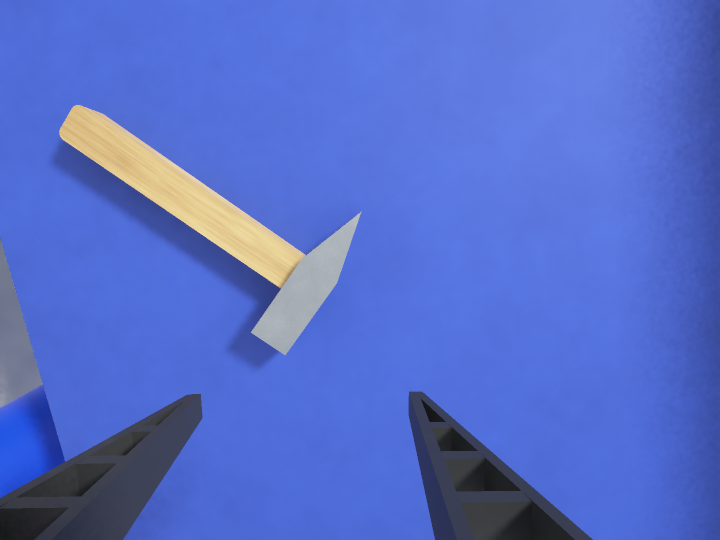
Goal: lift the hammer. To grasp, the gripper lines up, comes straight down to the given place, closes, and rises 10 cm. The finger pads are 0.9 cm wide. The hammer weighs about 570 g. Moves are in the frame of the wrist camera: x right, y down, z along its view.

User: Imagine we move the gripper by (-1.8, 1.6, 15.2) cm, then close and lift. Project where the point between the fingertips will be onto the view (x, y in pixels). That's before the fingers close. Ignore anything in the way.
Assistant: (309, 355)

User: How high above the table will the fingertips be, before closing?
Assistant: 0.7 cm

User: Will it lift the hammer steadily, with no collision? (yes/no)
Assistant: no

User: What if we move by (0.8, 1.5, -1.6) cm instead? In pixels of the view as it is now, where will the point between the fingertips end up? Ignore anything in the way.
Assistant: (323, 470)

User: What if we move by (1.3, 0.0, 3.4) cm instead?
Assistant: (346, 377)
